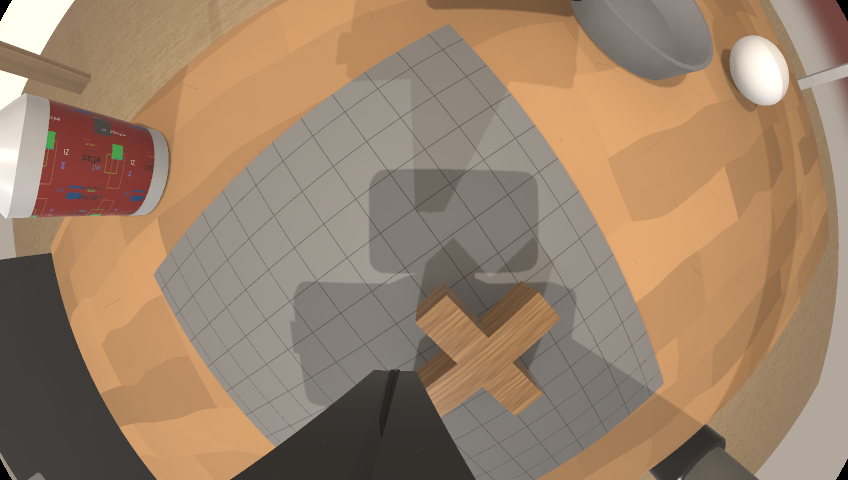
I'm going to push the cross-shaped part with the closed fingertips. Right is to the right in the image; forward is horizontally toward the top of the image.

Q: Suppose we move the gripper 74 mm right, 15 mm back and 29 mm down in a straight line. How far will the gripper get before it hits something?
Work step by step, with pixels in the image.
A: Path of the gripper's tip: (395, 378) to (560, 367)
Height above the table: 66 mm to 37 mm
Nothing is in the way.
Answer: All the way
